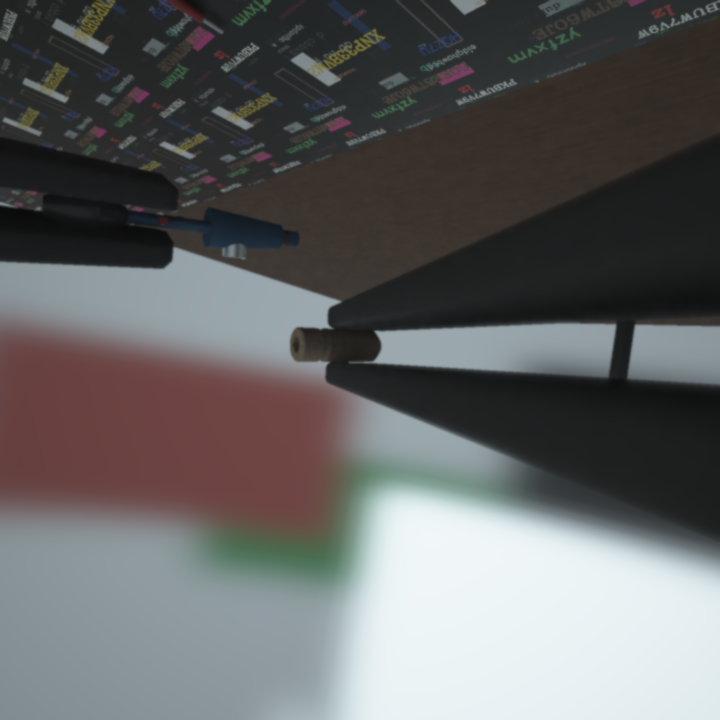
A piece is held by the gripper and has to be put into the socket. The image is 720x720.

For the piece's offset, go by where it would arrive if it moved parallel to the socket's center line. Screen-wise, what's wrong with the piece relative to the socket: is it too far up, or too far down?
It's too far up on the screen.
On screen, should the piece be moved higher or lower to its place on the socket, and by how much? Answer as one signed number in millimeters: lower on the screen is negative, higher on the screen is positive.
-26.0 mm
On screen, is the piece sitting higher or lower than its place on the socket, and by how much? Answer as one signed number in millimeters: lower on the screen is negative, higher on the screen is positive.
+26.0 mm
